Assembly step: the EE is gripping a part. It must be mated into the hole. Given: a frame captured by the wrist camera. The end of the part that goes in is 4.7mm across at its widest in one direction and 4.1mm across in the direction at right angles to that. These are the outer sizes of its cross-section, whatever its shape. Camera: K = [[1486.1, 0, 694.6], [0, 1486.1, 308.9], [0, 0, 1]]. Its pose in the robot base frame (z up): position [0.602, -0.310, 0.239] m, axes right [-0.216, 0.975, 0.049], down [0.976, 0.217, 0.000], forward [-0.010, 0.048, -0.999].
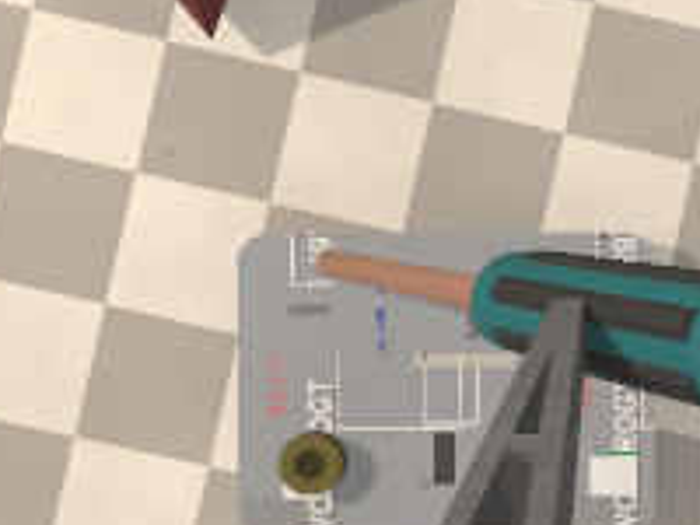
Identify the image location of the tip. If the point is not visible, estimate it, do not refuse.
(328, 262)
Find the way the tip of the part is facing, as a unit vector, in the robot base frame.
[0.02, -0.48, -0.88]
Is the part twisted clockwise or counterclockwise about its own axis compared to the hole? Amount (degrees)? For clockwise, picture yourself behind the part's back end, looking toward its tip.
Hard to tell from this view: somewhere between 25 deg clockwise and 5 deg counterclockwise. A closer look or another angle would help.
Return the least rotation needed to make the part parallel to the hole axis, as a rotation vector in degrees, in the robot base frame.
[29, 1, 0]
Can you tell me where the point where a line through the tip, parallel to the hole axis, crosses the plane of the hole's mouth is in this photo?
(330, 263)
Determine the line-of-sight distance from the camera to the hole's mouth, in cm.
26.5 cm
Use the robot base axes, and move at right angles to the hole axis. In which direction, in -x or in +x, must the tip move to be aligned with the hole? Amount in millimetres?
+x, 34.6 mm
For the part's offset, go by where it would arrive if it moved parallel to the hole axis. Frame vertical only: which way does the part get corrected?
Toward the bottom
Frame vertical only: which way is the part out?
Toward the top
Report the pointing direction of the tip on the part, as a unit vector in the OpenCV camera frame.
[-0.52, -0.09, 0.85]
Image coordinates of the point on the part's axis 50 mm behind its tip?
(436, 284)
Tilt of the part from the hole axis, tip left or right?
left
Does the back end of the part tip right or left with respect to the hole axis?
right
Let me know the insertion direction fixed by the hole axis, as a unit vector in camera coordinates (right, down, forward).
[-0.05, 0.00, 1.00]
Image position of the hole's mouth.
(309, 464)
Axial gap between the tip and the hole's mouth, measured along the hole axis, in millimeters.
Unclear from nearly end-on: probably 0 to 10 mm. A look from the side would settle it.
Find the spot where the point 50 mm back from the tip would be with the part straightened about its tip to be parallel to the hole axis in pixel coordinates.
(255, 251)
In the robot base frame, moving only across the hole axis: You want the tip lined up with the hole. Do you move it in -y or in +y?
+y
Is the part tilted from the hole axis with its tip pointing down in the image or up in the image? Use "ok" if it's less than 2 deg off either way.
up
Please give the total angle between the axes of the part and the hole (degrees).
29 deg
